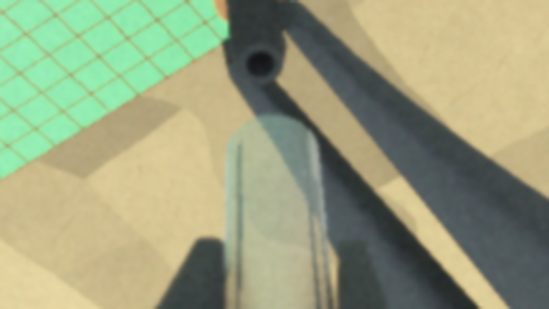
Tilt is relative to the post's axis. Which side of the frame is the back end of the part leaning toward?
Left

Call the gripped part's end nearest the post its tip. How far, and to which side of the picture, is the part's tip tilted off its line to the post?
3° to the right
